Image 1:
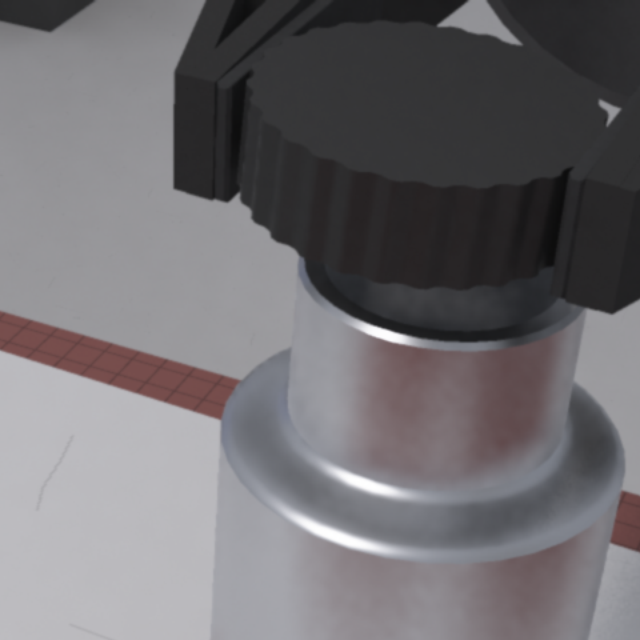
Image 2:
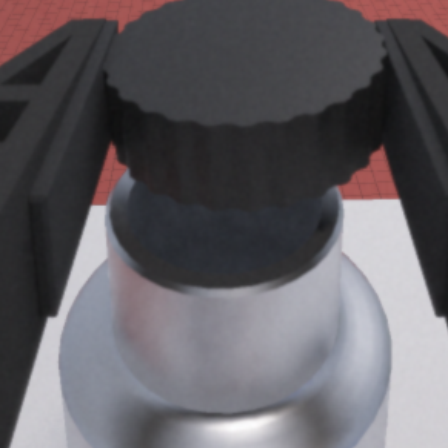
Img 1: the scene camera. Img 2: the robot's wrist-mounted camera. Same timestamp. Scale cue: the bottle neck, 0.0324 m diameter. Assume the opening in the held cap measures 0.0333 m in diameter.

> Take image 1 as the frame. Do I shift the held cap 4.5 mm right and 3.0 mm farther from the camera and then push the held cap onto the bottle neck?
Not yet. Tilt the held cap's rear end 3 degrees left, pivoting on its bottom. Then make that move, and slide it straight on.
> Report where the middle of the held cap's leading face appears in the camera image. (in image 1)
(411, 195)
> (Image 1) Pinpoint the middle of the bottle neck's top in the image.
(443, 267)
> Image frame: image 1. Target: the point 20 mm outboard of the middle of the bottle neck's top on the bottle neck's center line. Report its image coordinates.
(466, 99)
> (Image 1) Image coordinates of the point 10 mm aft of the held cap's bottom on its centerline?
(425, 110)
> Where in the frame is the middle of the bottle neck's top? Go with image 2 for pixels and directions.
(224, 198)
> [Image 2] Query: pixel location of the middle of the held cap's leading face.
(248, 117)
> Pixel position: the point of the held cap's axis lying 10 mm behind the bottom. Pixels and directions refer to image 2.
(244, 53)
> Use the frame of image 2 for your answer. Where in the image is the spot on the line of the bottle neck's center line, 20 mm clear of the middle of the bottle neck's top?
(223, 69)
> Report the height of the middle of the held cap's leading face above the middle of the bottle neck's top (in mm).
9.9 mm
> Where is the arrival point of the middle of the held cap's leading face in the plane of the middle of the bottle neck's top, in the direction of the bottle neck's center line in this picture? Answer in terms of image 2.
(248, 177)
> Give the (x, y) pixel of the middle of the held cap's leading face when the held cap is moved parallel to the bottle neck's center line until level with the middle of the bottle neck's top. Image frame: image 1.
(401, 276)
